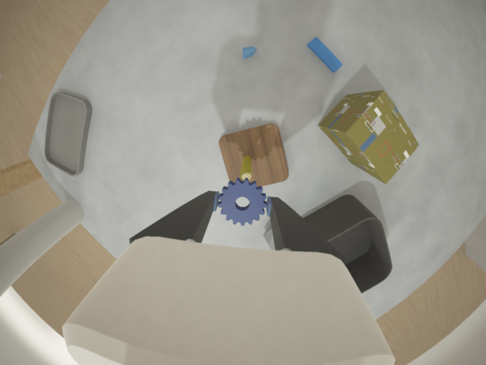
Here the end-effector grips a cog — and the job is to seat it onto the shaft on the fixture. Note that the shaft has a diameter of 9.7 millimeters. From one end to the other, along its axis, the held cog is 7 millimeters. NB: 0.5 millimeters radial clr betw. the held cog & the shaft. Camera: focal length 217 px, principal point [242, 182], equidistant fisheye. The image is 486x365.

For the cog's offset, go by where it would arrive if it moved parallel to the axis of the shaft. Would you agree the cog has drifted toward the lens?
No

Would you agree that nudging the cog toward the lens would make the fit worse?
No

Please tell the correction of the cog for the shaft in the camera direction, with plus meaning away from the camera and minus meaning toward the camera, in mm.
-12 mm
